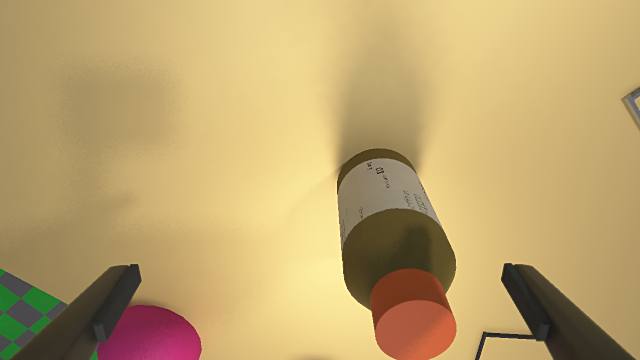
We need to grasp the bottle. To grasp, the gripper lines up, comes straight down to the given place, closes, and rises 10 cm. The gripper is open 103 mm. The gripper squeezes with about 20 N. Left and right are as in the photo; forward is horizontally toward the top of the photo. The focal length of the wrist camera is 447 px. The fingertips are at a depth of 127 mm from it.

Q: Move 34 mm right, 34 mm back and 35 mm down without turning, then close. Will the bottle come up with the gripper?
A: Yes
